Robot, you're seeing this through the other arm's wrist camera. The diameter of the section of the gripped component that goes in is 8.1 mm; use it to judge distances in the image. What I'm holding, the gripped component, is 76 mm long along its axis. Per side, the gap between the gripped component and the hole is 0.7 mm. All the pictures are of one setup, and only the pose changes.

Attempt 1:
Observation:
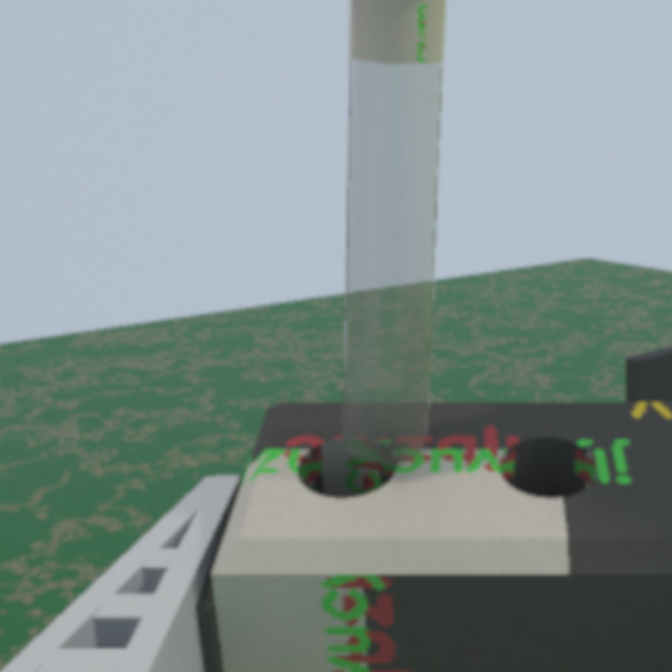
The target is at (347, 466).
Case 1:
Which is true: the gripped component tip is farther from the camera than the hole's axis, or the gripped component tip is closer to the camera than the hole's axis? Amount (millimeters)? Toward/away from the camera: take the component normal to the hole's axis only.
1 mm farther
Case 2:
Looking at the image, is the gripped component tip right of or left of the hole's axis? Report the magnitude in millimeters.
4 mm right
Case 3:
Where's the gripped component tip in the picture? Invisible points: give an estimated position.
(384, 444)
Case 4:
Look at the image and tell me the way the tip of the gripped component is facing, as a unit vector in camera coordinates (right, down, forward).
[-0.05, 0.96, 0.28]

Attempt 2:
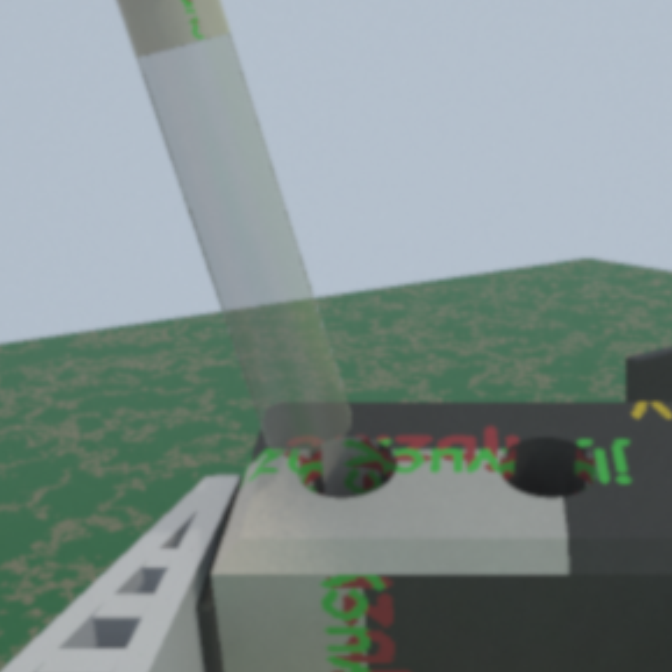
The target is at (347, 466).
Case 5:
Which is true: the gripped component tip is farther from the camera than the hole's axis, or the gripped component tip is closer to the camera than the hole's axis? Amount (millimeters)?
1 mm closer
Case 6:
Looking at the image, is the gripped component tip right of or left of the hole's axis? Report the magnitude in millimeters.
3 mm left
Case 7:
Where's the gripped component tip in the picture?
(312, 437)
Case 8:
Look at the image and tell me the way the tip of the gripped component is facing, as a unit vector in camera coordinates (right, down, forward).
[0.26, 0.94, 0.23]

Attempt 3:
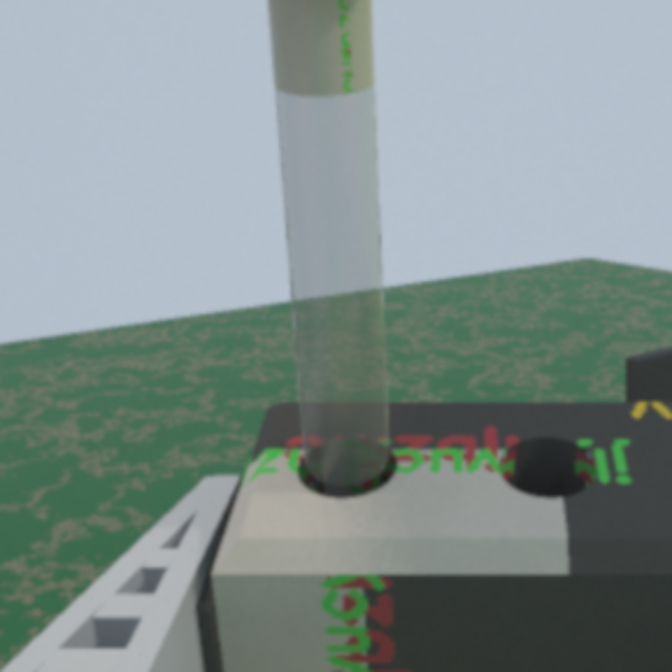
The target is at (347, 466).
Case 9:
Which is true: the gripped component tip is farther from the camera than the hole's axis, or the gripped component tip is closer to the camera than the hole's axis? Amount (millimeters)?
0 mm
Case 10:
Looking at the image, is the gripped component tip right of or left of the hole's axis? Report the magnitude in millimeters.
0 mm
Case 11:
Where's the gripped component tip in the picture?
(347, 461)
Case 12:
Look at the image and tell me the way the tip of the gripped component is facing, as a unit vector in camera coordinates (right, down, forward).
[0.00, 0.92, 0.39]

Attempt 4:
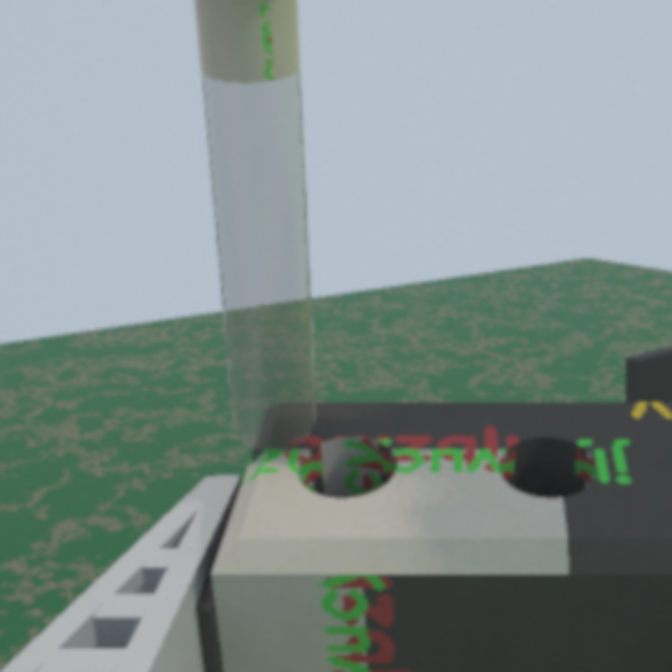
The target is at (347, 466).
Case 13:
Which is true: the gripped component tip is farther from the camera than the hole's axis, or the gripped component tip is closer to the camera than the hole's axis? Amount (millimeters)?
6 mm farther
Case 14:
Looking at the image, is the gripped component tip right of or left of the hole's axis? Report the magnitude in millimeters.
7 mm left
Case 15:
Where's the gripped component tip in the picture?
(275, 426)
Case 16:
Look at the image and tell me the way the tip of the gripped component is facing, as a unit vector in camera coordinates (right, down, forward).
[-0.03, 0.89, 0.45]

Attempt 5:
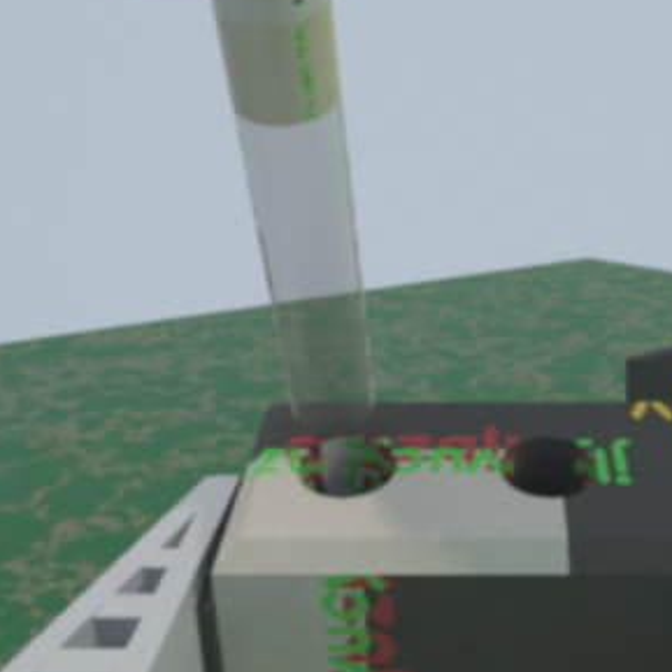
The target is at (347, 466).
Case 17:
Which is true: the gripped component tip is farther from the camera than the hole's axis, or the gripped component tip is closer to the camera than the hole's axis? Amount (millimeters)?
5 mm farther
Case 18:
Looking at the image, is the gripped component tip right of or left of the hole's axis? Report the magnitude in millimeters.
1 mm left
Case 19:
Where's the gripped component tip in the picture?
(333, 405)
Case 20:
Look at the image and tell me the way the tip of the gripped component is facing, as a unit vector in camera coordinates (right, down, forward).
[0.00, 0.74, 0.67]

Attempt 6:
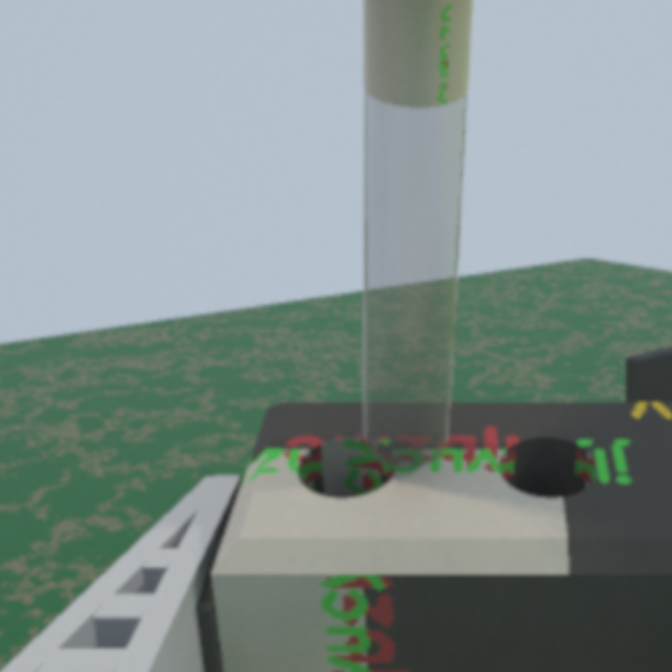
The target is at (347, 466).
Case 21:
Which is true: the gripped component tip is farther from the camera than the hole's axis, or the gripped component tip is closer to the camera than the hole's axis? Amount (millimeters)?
1 mm farther
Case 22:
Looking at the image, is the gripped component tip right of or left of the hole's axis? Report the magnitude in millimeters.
6 mm right
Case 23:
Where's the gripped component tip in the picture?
(406, 441)
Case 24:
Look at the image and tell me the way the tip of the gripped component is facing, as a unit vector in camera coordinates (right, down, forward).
[-0.05, 0.86, 0.52]

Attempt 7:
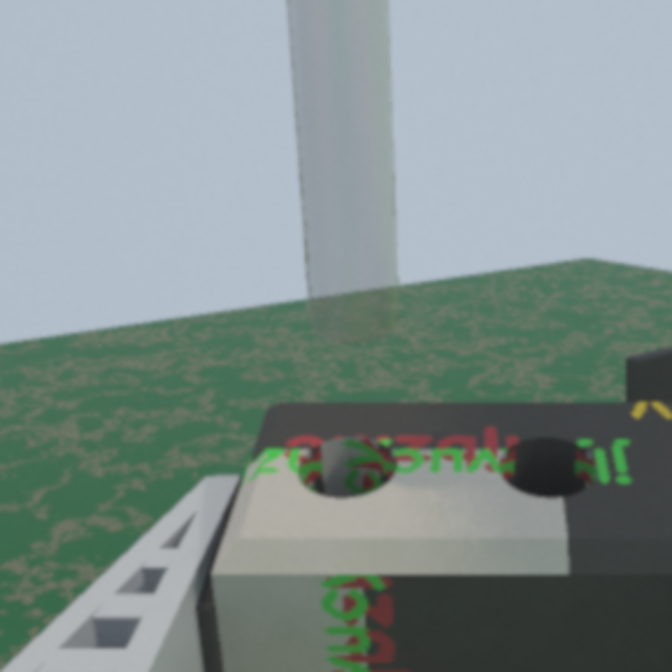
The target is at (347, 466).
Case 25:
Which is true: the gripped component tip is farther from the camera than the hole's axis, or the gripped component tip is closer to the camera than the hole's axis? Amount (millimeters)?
0 mm
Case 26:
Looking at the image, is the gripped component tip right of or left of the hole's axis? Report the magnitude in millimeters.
1 mm right
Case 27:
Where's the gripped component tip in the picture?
(355, 324)
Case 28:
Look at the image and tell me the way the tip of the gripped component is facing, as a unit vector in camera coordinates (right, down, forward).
[0.00, 0.92, 0.39]

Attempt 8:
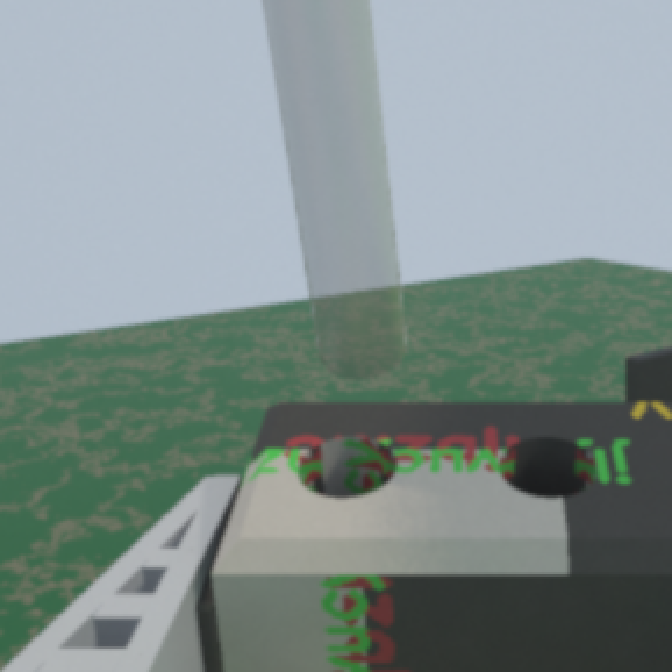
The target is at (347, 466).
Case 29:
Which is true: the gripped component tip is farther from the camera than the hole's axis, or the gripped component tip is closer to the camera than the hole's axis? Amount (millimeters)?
1 mm farther
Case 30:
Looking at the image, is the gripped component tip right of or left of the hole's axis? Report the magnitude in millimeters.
2 mm right
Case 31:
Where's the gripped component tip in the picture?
(364, 355)
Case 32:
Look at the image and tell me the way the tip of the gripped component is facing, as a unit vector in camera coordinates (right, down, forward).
[0.06, 0.88, 0.48]
